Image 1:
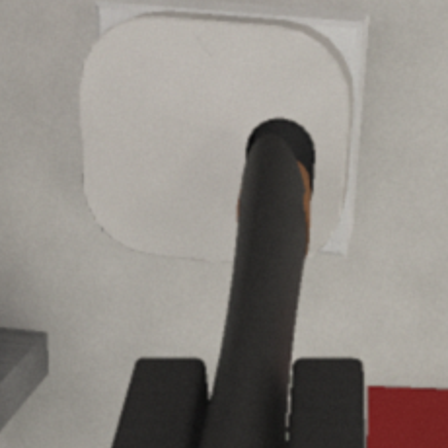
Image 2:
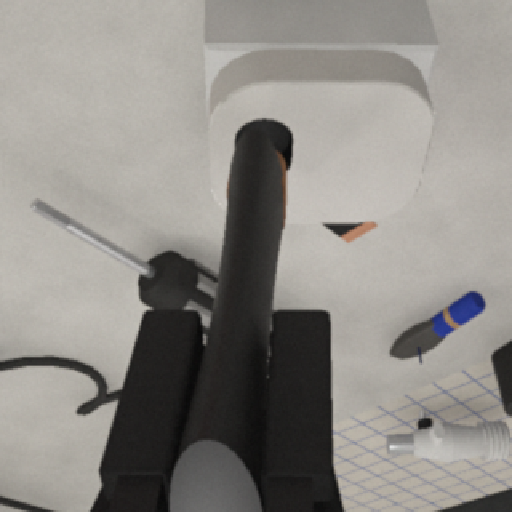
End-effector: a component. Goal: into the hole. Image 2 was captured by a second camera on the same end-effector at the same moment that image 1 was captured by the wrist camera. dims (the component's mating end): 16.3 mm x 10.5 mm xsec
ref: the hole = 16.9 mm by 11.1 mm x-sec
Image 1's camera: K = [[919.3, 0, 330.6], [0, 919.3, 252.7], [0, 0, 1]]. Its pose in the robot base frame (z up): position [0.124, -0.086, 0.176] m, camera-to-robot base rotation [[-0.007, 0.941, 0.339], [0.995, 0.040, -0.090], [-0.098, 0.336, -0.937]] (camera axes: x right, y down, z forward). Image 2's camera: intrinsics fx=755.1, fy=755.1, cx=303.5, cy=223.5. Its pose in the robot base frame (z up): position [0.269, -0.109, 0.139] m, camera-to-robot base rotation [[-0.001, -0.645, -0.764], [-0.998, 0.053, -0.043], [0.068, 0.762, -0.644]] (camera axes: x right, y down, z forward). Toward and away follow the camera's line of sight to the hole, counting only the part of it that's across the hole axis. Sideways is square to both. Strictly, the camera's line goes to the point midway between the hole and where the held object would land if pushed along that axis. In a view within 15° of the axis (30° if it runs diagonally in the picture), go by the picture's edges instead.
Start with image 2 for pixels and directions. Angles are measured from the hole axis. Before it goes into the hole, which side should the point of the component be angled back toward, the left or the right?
It should be angled back toward the left.
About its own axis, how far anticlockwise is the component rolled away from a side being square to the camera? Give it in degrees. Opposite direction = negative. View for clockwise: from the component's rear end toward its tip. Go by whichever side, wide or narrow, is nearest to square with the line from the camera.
+8
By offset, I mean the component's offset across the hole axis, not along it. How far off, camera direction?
1.8 mm too close to the camera.
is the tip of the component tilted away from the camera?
yes
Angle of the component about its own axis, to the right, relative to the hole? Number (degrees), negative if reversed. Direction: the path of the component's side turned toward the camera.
-3
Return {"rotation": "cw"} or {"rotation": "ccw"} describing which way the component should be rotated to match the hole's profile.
{"rotation": "cw"}
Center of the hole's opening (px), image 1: (279, 169)
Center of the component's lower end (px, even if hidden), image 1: (277, 196)
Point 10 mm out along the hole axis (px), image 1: (269, 185)
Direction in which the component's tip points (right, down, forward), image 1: [0.02, -0.57, 0.82]
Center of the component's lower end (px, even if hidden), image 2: (259, 179)
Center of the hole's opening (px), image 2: (263, 151)
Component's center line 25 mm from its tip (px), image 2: (250, 259)
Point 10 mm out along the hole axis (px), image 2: (265, 187)
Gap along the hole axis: 9.6 mm
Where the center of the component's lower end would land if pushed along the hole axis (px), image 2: (258, 144)
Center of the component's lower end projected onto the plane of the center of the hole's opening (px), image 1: (285, 180)
